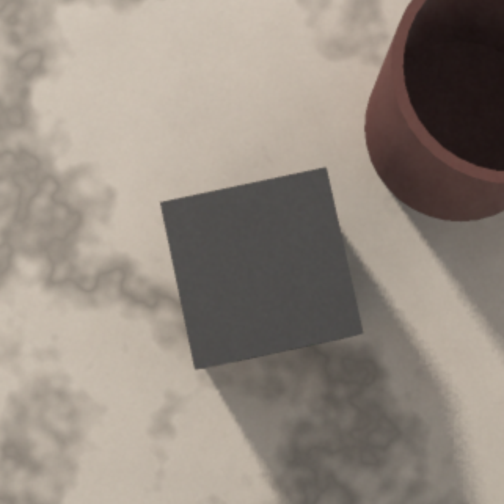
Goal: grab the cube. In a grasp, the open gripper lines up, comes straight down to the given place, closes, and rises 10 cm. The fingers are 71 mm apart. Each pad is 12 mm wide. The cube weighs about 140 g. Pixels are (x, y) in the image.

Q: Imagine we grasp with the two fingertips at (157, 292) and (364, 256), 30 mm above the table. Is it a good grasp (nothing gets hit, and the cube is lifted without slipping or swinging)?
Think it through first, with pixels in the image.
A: Way in: clear.
The fingers overlap it by 24 mm from their tips.
Width at the pads: 54 mm
Once gripped, the pads press on it head-on.
Weight: about 140 g
Center of mass: (261, 274), 1 mm horizontally from the middle of where it's gripped
The pads can hold that.
Answer: Yes.
